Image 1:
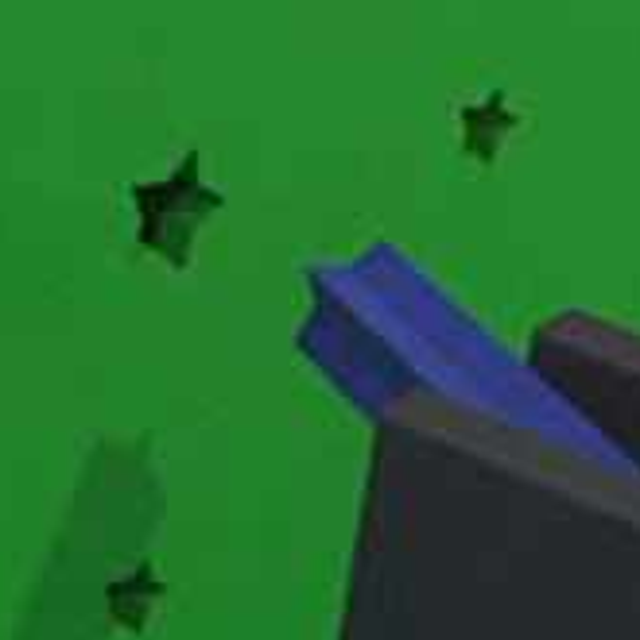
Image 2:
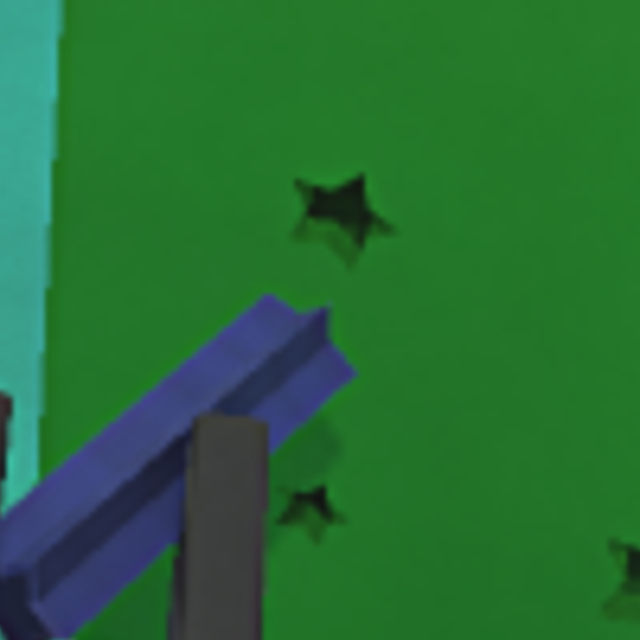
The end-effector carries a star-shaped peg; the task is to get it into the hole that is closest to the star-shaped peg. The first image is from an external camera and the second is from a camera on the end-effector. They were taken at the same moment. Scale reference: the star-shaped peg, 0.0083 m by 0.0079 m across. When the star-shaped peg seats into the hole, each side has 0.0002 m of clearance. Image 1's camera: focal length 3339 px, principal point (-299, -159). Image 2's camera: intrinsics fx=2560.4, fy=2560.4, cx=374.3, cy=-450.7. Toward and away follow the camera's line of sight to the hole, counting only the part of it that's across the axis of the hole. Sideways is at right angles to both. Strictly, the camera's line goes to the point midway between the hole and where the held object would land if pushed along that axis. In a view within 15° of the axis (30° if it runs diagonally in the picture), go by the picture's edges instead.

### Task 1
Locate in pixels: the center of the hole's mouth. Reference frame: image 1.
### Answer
(172, 214)
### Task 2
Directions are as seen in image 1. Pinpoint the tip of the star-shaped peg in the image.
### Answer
(348, 299)
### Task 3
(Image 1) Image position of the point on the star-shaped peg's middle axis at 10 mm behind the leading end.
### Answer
(424, 371)
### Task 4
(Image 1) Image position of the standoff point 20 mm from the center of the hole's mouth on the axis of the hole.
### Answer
(408, 341)
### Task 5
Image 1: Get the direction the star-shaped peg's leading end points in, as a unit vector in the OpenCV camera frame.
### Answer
[-0.25, -0.29, 0.92]
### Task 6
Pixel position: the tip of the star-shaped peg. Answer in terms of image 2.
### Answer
(308, 341)
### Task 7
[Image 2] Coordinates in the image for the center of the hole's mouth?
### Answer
(339, 219)
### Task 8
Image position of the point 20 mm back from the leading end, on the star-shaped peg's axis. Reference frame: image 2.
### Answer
(132, 496)
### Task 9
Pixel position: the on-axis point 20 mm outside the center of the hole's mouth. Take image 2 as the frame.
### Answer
(273, 391)
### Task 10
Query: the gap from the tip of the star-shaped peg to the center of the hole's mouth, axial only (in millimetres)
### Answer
14.2
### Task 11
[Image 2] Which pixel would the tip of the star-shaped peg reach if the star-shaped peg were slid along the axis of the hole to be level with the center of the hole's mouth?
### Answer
(352, 222)
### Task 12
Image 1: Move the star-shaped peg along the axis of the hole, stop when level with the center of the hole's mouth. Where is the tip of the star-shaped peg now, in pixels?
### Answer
(185, 211)
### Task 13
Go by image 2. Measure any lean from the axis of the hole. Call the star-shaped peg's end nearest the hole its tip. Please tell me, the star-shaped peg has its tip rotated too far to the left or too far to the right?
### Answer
Too far to the right.
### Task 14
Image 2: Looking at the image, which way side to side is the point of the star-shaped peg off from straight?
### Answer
Right
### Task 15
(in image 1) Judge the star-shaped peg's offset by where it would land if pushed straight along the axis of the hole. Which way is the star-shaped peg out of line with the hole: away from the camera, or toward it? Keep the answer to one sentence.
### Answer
It is out of line away from the camera.
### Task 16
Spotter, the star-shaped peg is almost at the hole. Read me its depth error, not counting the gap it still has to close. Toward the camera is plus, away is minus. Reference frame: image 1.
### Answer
-0.9 mm
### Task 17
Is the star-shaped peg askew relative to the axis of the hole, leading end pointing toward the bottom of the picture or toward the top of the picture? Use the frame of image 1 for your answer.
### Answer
up
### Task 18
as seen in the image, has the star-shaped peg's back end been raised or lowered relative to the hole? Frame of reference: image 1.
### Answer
it's been lowered.
